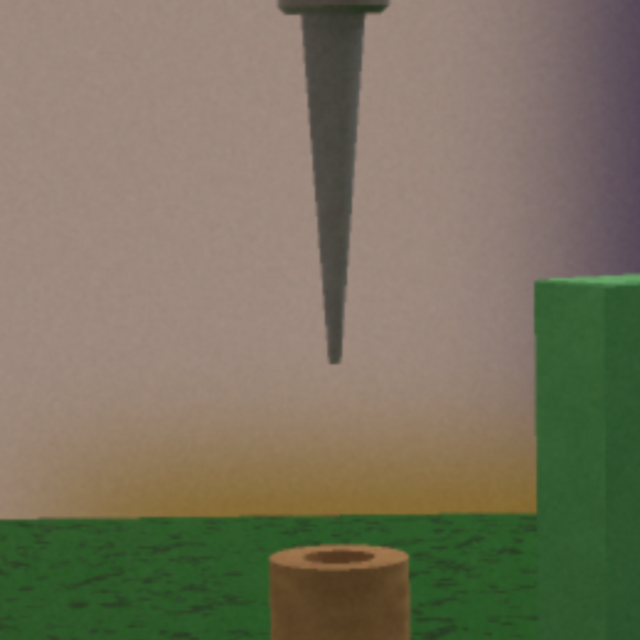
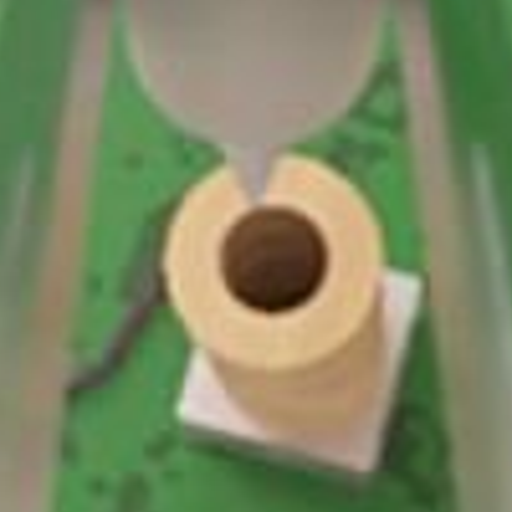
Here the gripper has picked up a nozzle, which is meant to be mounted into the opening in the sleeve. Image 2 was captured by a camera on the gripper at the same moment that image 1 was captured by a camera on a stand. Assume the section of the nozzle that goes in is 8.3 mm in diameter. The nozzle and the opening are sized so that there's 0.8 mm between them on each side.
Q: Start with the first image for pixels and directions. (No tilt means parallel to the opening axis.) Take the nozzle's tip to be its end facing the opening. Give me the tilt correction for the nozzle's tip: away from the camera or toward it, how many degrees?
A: Toward the camera, 3.5°
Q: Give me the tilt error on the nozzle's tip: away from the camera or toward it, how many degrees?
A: Away from the camera, 3.5°
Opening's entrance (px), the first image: (338, 556)
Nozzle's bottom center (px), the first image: (334, 362)
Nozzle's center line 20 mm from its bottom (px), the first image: (334, 212)
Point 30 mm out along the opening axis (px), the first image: (334, 332)
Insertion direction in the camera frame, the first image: [0.03, 1.00, 0.09]
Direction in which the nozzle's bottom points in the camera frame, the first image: [0.01, 0.99, 0.15]
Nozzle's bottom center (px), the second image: (253, 195)
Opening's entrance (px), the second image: (273, 259)
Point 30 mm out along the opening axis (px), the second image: (251, 184)
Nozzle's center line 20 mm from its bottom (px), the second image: (253, 134)
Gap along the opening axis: 26.0 mm
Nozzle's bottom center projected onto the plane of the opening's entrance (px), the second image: (272, 259)
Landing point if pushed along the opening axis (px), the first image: (338, 556)
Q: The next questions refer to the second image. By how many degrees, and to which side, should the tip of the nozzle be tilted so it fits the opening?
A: 3.6° to the right
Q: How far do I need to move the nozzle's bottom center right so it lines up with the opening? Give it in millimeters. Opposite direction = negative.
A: 0.1
